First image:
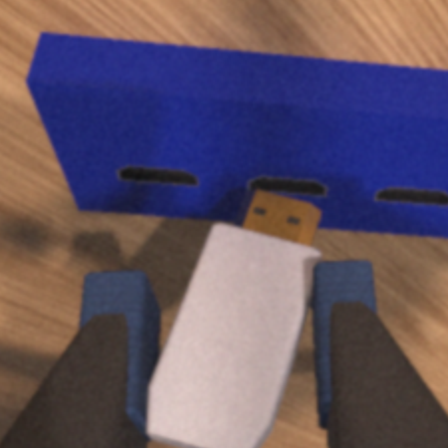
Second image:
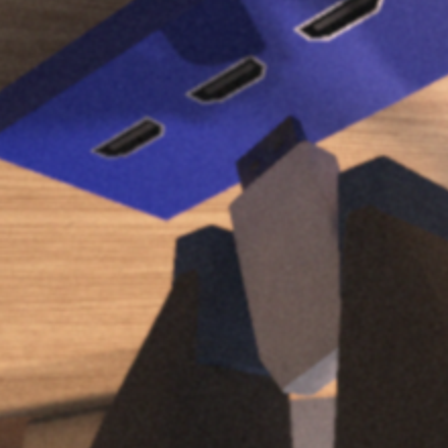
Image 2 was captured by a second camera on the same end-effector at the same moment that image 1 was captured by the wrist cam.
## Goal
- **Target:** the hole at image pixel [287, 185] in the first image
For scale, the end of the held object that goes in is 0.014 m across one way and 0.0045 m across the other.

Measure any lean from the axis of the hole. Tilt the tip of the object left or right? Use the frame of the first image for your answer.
Left
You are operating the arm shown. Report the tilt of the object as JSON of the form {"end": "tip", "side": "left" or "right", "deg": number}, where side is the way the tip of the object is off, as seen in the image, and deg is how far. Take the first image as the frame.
{"end": "tip", "side": "right", "deg": 13.0}
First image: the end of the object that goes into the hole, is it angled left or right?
right
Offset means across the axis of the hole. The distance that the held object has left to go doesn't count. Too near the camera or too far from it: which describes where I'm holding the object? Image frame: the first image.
Too near the camera.
